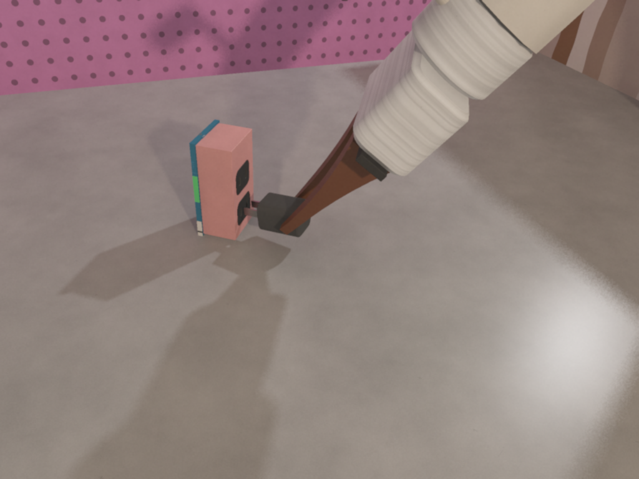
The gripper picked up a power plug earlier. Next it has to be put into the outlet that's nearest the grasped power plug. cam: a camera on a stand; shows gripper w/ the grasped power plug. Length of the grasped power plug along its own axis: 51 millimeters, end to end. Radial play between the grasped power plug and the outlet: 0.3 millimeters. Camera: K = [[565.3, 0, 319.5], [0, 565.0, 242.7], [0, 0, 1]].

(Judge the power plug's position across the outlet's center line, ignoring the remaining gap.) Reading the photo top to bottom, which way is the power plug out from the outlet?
Toward the top
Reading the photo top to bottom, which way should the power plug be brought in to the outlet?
Toward the bottom
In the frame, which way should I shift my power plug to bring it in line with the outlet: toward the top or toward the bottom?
bottom
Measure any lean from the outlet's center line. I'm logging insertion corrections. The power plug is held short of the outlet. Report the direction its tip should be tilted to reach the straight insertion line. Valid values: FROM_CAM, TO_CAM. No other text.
TO_CAM
